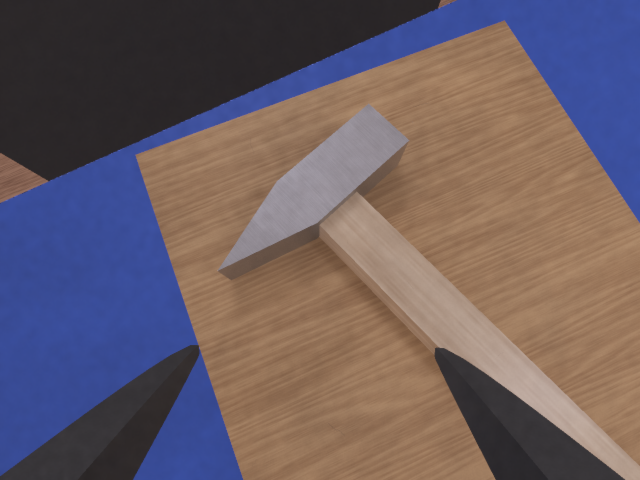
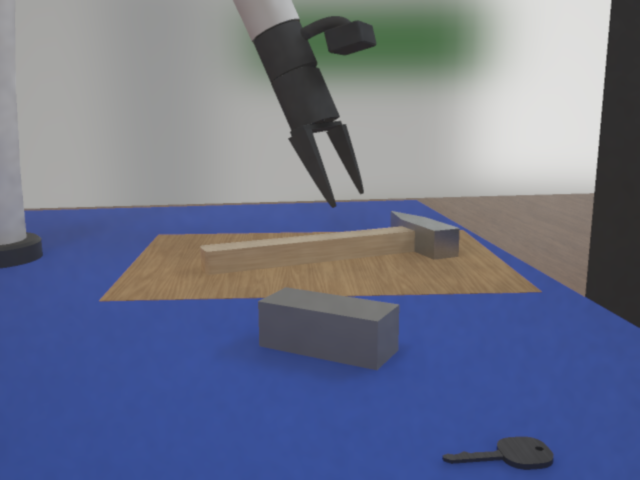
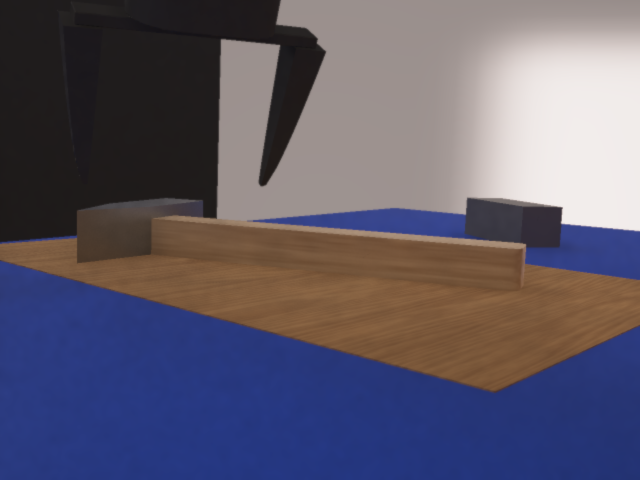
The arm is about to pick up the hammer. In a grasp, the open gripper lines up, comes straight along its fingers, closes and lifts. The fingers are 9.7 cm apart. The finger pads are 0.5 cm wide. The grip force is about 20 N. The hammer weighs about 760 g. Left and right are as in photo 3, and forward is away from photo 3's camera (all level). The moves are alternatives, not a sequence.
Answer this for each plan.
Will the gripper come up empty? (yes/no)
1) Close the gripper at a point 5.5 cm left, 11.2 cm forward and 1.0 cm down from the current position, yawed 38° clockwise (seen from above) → yes
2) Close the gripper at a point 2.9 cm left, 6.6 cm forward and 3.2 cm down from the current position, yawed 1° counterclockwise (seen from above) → yes
